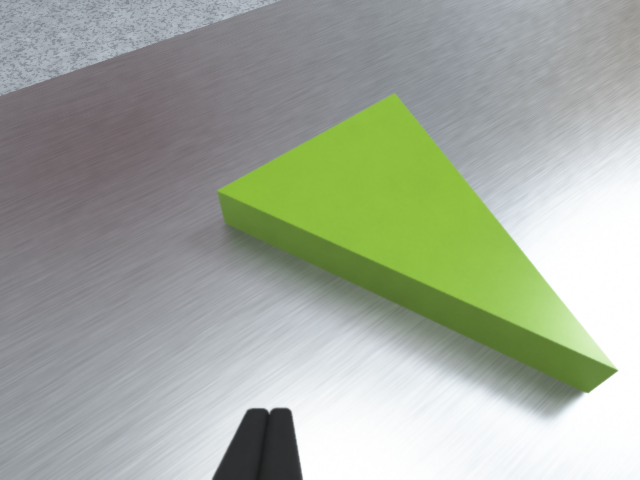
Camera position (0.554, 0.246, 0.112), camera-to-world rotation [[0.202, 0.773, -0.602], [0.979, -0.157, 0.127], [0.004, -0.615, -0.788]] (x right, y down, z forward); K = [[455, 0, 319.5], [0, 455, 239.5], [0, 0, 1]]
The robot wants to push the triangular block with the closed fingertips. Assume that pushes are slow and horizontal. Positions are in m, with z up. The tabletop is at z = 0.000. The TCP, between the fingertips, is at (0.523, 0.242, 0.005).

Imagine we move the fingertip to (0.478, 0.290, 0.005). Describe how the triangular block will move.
It slides, and turns counterclockwise by about 20° (seen from above).

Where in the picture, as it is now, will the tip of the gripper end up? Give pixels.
(410, 237)

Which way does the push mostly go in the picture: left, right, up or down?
up

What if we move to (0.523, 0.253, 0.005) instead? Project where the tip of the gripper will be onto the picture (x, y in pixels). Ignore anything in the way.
(320, 414)

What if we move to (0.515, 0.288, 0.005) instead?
(450, 352)
